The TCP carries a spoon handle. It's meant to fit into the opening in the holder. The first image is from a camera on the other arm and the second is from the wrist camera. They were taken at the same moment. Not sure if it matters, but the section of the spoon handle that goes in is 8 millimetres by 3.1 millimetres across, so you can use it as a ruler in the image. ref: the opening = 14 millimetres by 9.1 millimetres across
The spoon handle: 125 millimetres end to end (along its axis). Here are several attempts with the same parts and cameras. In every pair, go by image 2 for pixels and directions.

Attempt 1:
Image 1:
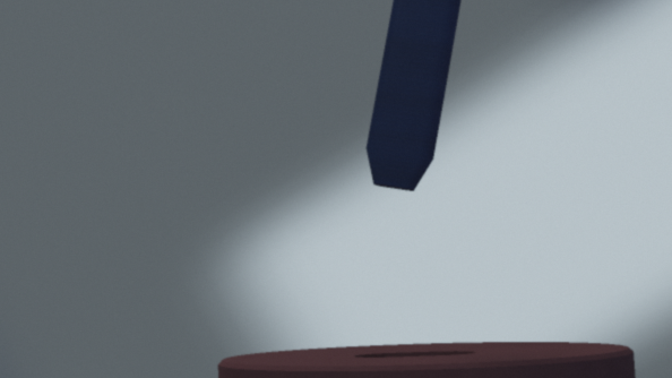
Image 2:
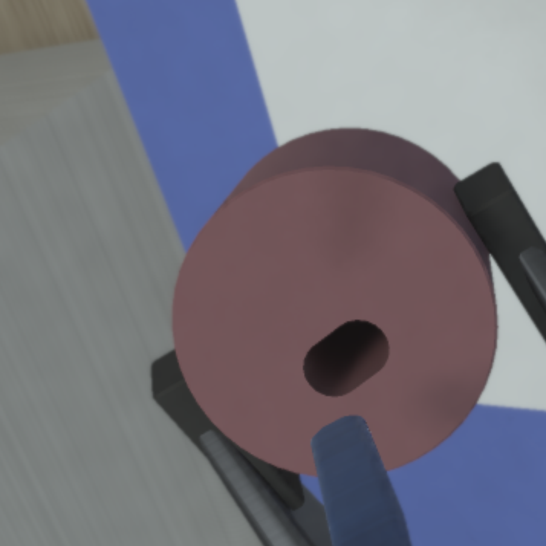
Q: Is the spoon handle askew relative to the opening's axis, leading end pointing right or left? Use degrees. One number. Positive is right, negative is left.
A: -7
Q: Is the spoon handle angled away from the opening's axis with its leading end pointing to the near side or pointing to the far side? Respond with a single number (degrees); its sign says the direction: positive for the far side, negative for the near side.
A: +10
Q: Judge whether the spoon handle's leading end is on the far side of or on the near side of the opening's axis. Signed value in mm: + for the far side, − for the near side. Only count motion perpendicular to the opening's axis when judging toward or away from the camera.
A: +3.1
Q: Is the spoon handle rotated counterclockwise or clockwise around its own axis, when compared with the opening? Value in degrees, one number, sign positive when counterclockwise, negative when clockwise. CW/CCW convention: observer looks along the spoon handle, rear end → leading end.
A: -13
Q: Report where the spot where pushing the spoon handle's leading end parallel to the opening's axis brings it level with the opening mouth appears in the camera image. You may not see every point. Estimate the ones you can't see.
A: (347, 378)

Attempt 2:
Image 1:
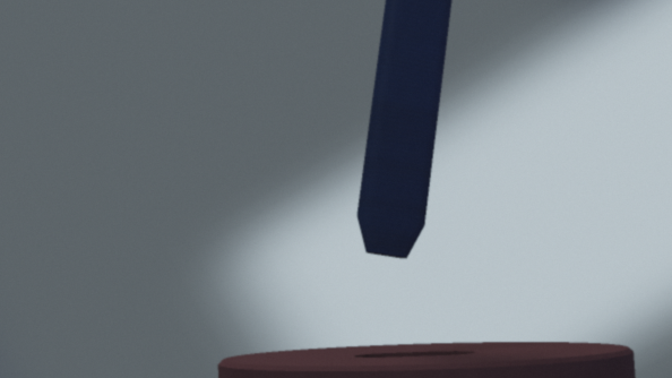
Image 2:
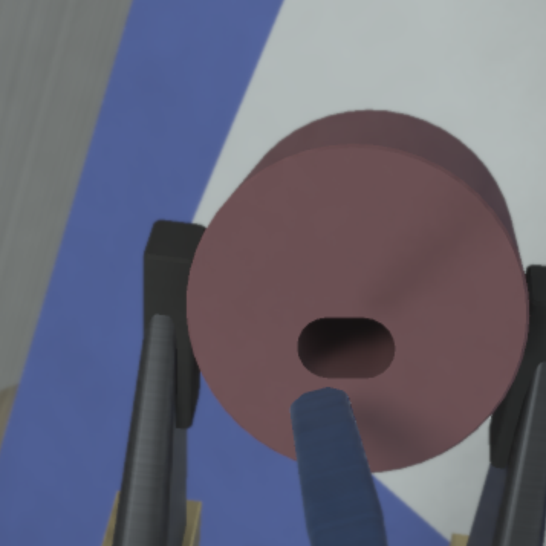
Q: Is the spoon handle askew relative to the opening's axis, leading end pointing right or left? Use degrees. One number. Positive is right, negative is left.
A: -8
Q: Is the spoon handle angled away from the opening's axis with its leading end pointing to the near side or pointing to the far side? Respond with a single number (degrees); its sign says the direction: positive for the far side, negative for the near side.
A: +5
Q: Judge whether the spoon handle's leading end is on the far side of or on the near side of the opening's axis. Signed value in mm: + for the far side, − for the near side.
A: +3.8
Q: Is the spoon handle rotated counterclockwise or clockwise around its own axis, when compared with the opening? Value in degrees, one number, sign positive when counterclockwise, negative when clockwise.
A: +13
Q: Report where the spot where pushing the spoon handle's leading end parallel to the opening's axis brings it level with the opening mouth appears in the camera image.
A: (325, 368)

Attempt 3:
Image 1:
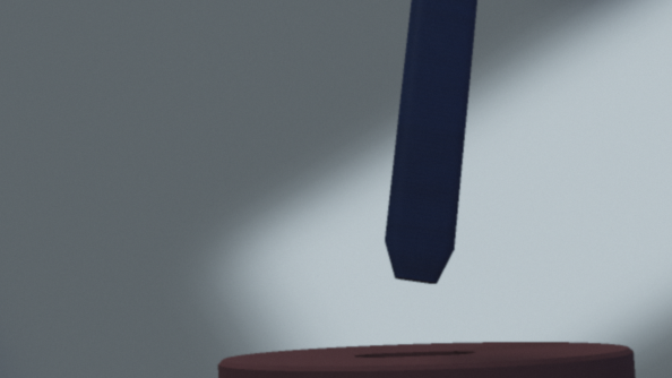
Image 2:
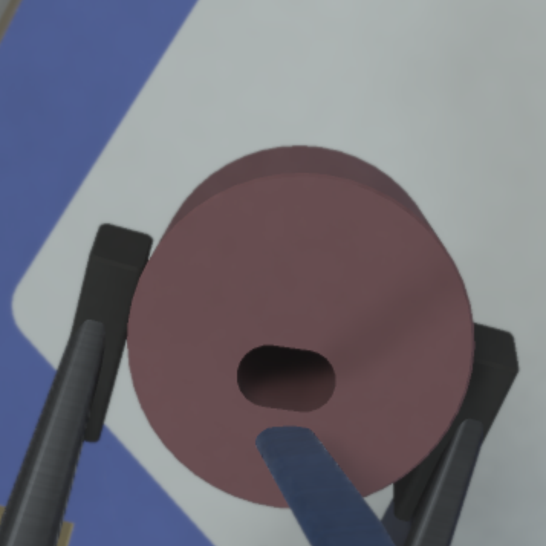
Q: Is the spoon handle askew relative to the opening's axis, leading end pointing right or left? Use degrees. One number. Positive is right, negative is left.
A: -9
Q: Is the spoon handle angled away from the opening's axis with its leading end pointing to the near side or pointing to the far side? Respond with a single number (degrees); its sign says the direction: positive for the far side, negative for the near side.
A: +5
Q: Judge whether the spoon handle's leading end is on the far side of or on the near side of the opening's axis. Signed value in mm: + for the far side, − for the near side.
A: +5.2
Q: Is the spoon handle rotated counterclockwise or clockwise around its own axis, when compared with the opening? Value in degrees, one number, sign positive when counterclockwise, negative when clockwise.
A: +10
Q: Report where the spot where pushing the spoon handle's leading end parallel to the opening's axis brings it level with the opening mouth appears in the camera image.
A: (281, 414)
